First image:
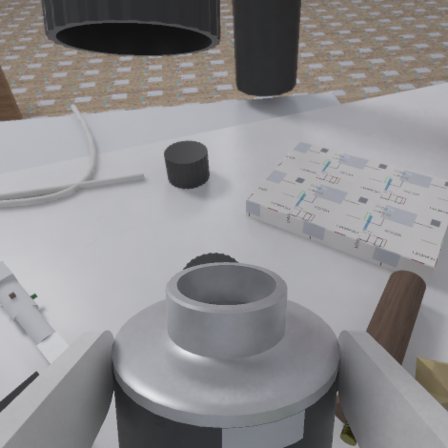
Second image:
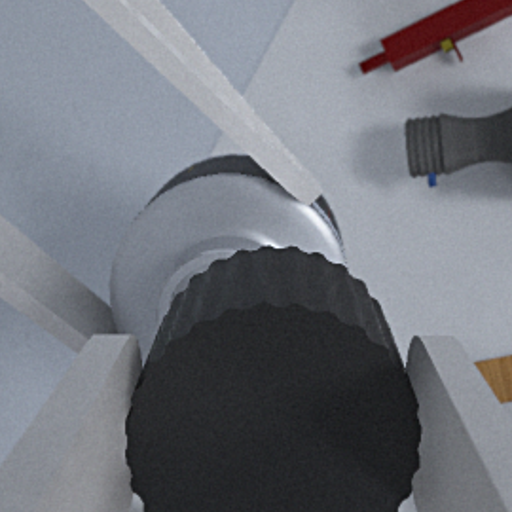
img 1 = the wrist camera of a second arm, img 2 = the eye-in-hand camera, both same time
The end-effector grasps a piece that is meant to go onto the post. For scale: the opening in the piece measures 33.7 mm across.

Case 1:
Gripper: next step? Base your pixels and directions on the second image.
Move the piece 10.9 mm to the left and 17.3 mm away from the viewer. Then slide it straight on.

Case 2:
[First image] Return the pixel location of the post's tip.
[226, 282]

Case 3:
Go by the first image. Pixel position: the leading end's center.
[137, 42]

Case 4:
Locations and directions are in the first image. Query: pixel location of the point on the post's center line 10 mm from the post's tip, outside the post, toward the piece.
[226, 247]

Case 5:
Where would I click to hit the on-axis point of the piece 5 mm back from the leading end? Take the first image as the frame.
[135, 17]

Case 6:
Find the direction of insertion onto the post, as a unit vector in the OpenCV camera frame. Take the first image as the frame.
[-0.01, 0.96, 0.27]

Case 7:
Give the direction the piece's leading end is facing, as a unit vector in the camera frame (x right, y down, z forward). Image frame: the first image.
[0.01, 0.97, 0.25]

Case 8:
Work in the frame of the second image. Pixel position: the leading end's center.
[275, 359]

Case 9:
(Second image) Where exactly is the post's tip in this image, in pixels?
[224, 316]

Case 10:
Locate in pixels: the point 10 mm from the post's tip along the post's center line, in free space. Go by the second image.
[220, 332]

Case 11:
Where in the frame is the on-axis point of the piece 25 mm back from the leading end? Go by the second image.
[274, 441]

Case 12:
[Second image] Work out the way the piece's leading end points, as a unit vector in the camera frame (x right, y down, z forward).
[-0.04, -0.17, 0.98]

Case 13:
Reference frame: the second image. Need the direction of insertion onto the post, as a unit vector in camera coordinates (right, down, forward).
[-0.02, -0.18, 0.98]

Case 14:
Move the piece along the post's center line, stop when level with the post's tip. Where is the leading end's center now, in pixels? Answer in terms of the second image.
[282, 254]

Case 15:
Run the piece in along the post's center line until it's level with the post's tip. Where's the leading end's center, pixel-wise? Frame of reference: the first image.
[149, 283]
